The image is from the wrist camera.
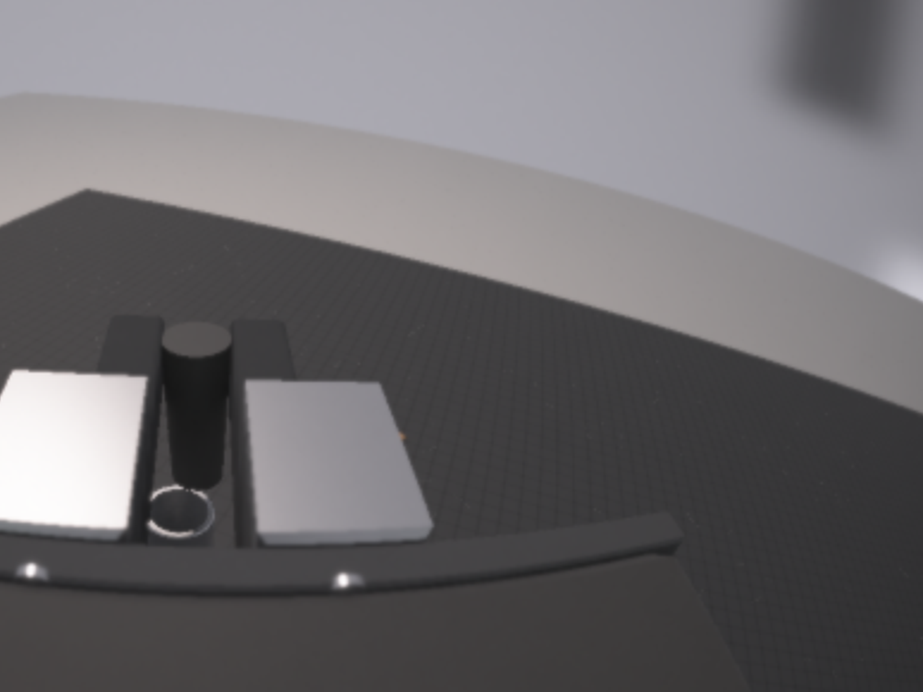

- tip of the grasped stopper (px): (197, 473)
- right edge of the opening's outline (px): (208, 510)
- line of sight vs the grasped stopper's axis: 47 deg
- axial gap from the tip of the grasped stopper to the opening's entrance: 7.7 mm
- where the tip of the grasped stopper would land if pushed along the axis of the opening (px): (196, 497)
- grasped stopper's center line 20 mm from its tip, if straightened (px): (199, 400)
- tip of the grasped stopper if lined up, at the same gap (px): (178, 486)

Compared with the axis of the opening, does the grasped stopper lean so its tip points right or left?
right

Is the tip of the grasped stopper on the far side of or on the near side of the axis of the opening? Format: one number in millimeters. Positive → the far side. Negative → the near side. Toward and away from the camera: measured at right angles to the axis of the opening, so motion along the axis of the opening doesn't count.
+4.0

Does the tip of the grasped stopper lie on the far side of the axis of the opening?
yes

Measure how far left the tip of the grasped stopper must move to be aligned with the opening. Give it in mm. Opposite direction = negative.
+4.0
